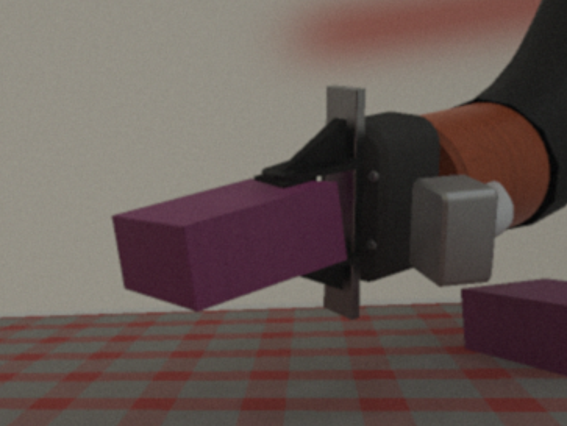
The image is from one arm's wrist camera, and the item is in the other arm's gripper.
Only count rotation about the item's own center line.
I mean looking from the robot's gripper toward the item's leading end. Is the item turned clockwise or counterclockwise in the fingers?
clockwise
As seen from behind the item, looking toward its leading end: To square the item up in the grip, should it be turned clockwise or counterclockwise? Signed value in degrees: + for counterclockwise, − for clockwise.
+9
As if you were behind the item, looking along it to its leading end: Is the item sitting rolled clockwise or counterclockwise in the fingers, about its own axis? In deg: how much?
clockwise, 9 deg
